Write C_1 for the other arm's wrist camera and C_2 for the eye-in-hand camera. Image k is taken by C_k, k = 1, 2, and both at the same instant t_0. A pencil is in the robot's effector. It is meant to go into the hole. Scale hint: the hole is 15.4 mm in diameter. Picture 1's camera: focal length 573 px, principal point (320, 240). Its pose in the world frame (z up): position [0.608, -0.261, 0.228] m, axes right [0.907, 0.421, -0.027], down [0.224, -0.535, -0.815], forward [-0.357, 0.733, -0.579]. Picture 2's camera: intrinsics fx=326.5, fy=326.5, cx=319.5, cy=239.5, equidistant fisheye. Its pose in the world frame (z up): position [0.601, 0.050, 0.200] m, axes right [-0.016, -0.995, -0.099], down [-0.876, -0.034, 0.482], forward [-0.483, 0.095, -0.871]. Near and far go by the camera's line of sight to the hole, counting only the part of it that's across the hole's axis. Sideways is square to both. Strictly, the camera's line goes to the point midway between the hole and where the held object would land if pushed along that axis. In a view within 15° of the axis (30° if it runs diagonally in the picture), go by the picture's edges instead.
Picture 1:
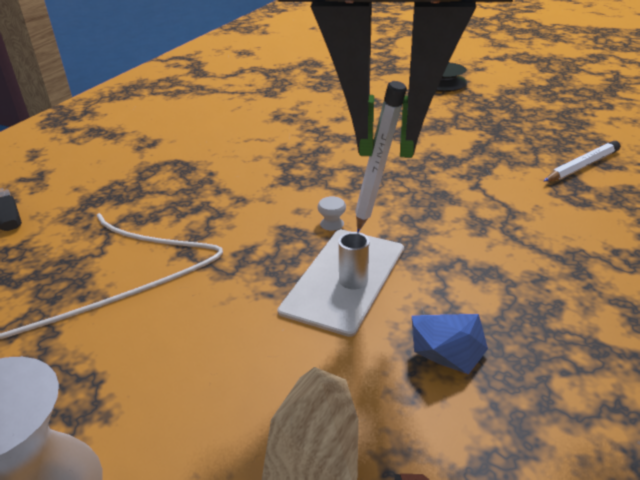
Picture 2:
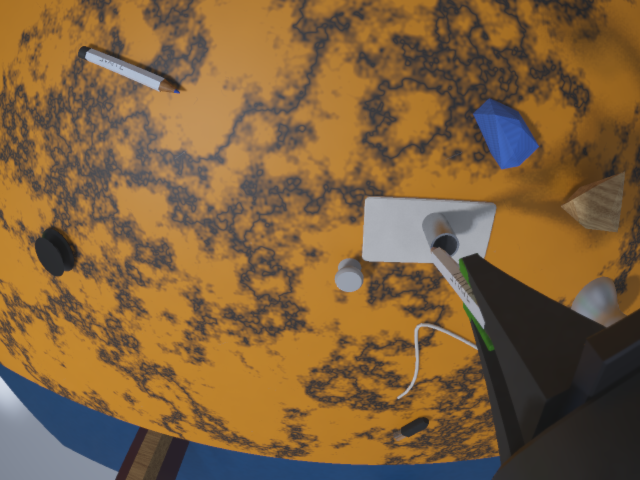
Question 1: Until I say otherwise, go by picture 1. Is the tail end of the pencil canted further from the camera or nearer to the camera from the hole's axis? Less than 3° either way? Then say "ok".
nearer

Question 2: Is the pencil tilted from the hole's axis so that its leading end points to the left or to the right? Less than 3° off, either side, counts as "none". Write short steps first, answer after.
Leading end at (358, 232)
50 mm back along its center line: (376, 164)
If it were straight, that would be at (359, 156)
The difference has a component of 17.1 px to the right
At about 1.85 px/mm, that's 17.1 / 1.85 = 9.2 mm
Its tail end leans asin(9.2 / 50) = 11° that way, so its leading end points to the left
Answer: left

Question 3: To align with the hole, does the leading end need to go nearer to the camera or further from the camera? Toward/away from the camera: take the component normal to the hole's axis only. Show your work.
Picture 1: leading end at (358, 232), hole at (353, 240)
Picture 2: leading end at (431, 247), hole at (445, 246)
Let g be the gap along the axis, d the offset away from picture 1's camera, and s the offset to the right in picture 1
s ≈ 2.4 mm
In picture 1 it looks 5.1 mm out along the axis: 0.81 g + 0.58 d = 5.1
In picture 2 it looks -7.9 mm across the axis (right is positive): -0.99 d + 0.17 s = -7.9
Solving: g = 0.3 mm, d = 8.4 mm
Answer: nearer

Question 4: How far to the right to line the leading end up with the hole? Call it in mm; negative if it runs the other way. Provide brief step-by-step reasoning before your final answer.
Leading end at (358, 232), hole at (353, 240)
Gap along the axis ≈ 0.3 mm
Pushed straight in, it lands at (358, 232)
Its miss has a component of 4.0 px to the right
Scale that way ≈ 1.7 px/mm
Offset = 4.0 / 1.7 = 2.4 mm
Answer: -2.4
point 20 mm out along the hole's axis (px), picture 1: (354, 211)
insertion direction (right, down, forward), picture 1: [0.03, 0.81, 0.58]
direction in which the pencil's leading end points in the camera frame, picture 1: [-0.15, 0.72, 0.68]
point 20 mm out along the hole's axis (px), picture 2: (453, 264)
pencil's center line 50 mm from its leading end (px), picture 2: (460, 280)
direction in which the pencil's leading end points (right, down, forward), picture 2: [0.05, -0.28, 0.96]
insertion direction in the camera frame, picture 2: [0.10, -0.48, 0.87]
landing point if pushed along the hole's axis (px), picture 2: (431, 247)

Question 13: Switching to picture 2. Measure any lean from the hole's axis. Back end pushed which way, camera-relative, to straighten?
Away from the camera.

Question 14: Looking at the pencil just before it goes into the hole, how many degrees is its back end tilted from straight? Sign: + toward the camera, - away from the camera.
+10°

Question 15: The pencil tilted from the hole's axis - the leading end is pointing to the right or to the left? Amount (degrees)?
left, 9°

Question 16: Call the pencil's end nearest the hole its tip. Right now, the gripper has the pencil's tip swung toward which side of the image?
Left
